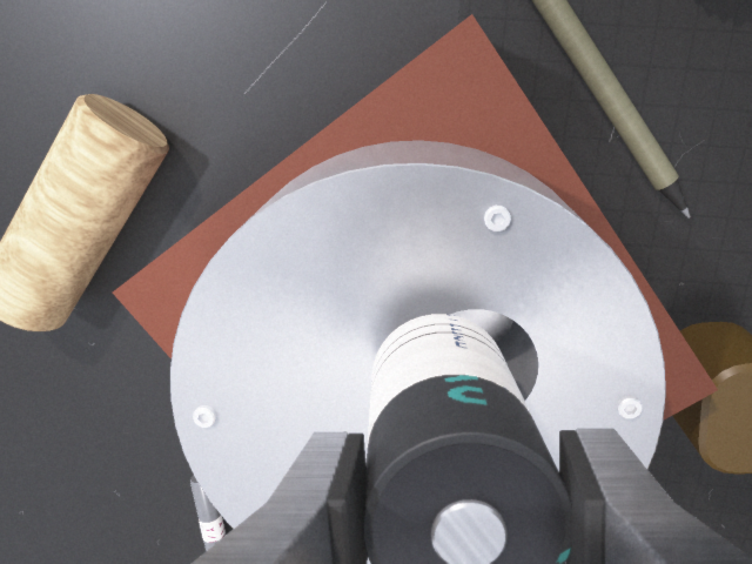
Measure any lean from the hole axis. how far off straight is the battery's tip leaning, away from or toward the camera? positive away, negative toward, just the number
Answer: +5°
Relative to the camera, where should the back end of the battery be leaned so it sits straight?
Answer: Away from the camera
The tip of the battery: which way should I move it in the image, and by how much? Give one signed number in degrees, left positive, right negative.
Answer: -3°
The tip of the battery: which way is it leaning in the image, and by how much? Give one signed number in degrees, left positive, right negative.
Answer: 3°
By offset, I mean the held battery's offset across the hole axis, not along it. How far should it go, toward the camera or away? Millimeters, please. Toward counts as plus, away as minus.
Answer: -4 mm
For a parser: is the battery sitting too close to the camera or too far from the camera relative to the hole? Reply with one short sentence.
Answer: It is too close to the camera.
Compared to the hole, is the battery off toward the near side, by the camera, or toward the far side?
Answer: Toward the near side, 4 mm.
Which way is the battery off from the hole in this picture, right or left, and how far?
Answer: Left, 7 mm
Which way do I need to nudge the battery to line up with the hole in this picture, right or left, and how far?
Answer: Right, 7 mm
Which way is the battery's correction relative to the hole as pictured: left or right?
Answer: Right
